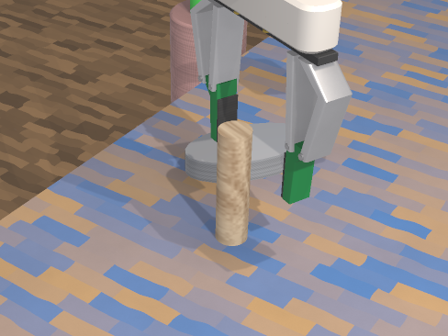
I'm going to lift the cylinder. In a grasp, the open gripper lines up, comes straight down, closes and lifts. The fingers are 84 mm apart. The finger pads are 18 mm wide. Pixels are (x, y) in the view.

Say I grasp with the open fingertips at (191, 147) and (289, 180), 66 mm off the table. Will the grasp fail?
No
